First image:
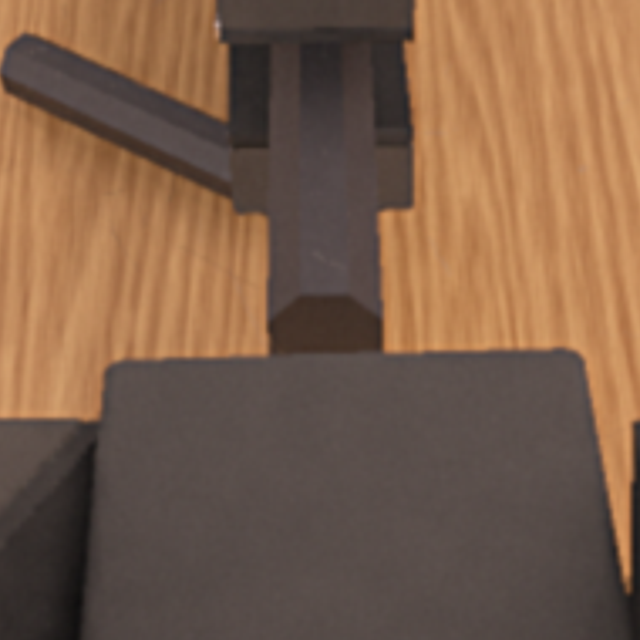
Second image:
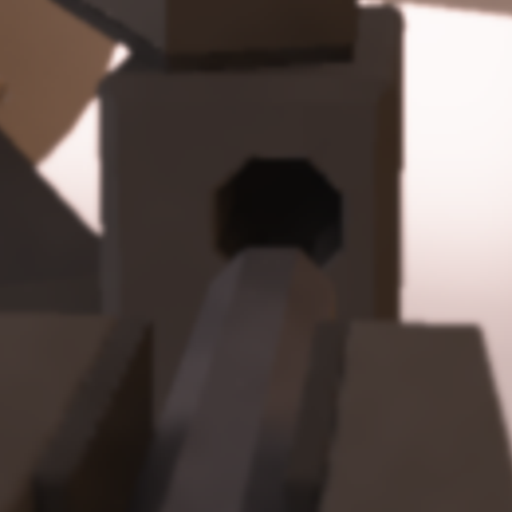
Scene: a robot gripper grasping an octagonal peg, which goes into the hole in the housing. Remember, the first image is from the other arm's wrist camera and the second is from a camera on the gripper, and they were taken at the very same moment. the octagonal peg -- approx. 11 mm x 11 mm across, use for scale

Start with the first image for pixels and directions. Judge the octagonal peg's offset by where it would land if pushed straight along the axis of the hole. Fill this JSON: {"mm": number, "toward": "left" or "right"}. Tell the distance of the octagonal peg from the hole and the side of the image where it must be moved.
{"mm": 3.4, "toward": "left"}
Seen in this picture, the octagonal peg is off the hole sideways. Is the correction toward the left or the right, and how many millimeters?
Toward the left, 3.4 mm
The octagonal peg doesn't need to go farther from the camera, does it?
No, it doesn't.
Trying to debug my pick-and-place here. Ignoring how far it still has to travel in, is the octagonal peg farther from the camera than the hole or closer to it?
Farther
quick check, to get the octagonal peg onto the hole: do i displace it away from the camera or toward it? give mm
toward the camera, 0.9 mm
